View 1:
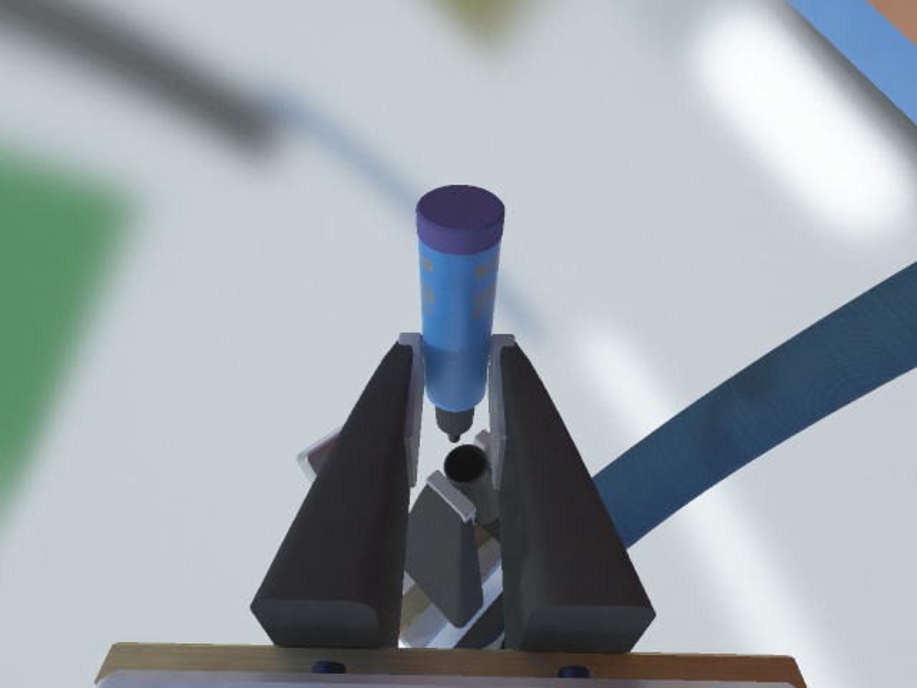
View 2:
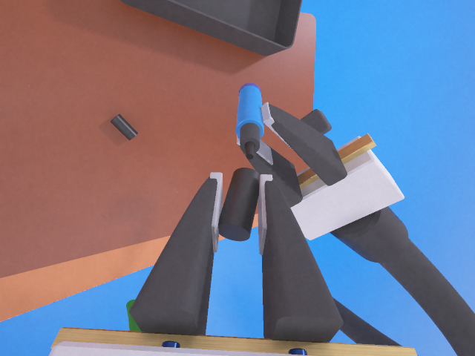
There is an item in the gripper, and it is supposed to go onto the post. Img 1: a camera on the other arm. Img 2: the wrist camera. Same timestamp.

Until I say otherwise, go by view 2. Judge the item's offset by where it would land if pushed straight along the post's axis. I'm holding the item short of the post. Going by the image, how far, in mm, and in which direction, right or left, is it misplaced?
1.2 mm, left

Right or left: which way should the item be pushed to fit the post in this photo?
It should be pushed to the right.

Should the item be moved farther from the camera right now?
No

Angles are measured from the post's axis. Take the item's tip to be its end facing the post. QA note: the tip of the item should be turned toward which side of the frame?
Left

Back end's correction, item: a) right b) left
a

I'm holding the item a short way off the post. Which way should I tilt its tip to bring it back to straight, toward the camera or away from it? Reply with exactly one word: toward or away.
away

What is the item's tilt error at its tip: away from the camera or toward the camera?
The tip is off by 9° toward the camera.
